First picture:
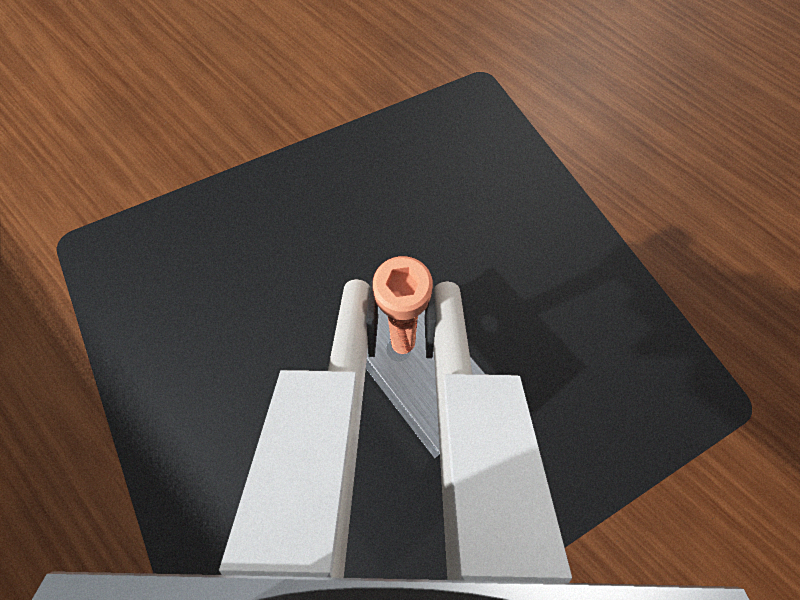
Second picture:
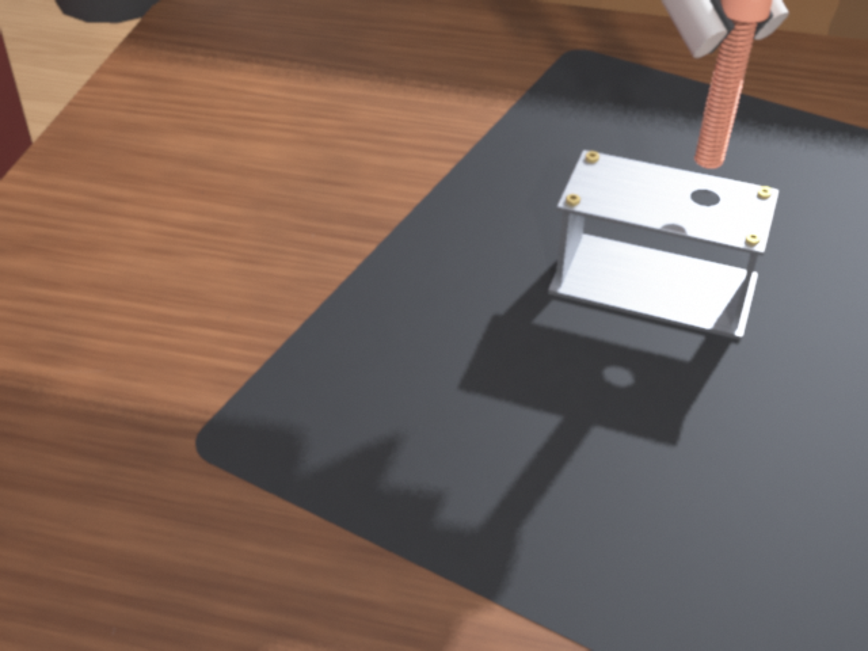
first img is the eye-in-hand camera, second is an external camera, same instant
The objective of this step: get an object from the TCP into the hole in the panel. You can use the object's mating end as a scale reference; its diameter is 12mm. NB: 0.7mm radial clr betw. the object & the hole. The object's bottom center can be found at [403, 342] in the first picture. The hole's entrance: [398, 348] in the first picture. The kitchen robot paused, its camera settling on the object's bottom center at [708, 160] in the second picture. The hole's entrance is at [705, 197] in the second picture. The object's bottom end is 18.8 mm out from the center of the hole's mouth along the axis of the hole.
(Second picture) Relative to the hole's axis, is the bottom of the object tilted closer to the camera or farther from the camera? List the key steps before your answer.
Bottom at [708, 160]
50 mm back along its center line: [734, 52]
If it were straight, that would be at [730, 53]
The difference has a component of 2.1 px farther from the camera
At about 1.3 px/mm, that's 2.1 / 1.3 = 1.6 mm
Its back end leans asin(1.6 / 50) = 2° that way, so its bottom points closer to the camera
So: closer
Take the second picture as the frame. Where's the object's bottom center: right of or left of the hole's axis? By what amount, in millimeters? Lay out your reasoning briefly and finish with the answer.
Bottom at [708, 160], hole at [705, 197]
Gap along the axis ≈ 18.8 mm
Pushed straight in, it lands at [700, 197]
Its miss has a component of 4.5 px left
Scale that way ≈ 2.4 px/mm
Offset = 4.5 / 2.4 = 1.9 mm
So: left, 1.9 mm
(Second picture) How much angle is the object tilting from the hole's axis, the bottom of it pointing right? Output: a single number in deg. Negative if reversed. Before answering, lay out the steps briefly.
Bottom at [708, 160]
50 mm back along its center line: [734, 52]
If it were straight, that would be at [730, 53]
The difference has a component of 3.3 px right
At about 2.66 px/mm, that's 3.3 / 2.66 = 1.2 mm
Its back end leans asin(1.2 / 50) = 1° that way, so its bottom points left
So: -1
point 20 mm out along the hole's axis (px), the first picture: [400, 339]
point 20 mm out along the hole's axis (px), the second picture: [713, 158]
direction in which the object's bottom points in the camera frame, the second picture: [-0.04, 0.74, 0.67]
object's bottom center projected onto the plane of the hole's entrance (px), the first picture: [401, 351]
